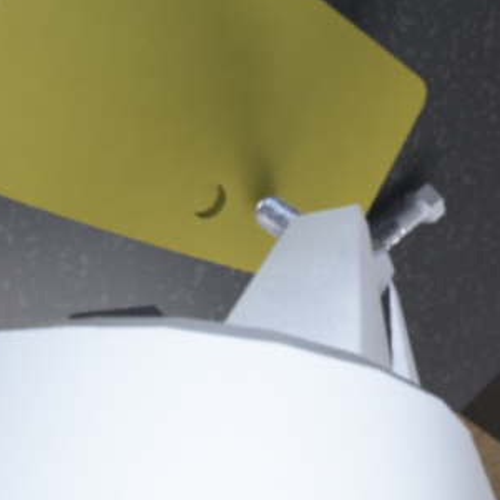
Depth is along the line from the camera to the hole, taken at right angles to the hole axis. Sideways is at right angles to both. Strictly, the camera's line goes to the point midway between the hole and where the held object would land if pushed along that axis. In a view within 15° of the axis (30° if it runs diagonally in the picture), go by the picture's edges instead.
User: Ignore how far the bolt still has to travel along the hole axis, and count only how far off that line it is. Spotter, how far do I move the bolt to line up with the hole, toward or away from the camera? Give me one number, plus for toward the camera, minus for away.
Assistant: +13.8 mm
